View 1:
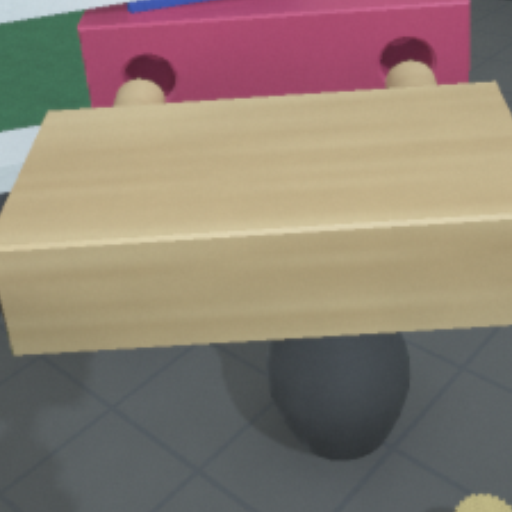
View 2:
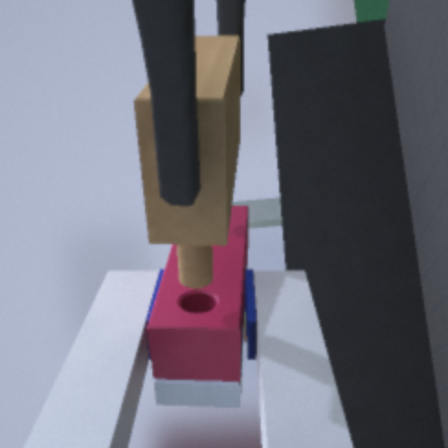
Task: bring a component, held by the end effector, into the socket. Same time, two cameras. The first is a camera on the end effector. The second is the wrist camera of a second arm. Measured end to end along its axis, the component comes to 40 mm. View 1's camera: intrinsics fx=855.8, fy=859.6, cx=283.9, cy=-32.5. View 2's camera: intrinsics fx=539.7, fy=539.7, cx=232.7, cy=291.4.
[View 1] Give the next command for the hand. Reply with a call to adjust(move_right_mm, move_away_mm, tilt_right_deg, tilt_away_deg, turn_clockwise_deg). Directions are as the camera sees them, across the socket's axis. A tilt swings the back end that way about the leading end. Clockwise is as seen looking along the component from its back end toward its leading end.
adjust(0.4, 0.1, 0, 0, 0)

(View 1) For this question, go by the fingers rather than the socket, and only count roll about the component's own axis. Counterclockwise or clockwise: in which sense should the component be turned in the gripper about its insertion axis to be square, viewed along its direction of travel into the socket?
Clockwise

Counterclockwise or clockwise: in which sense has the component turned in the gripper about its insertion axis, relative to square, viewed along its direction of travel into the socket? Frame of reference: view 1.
Counterclockwise
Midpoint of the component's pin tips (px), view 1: (275, 89)
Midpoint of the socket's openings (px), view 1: (277, 72)
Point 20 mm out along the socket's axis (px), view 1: (277, 146)
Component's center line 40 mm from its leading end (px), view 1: (274, 286)
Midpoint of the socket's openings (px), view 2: (206, 255)
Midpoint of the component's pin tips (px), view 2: (205, 236)
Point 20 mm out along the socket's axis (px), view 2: (203, 180)
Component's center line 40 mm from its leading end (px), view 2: (198, 62)
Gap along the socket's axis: 0.005 m
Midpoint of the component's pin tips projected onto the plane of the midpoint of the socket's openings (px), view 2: (206, 256)
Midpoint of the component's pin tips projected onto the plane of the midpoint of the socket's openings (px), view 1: (275, 71)
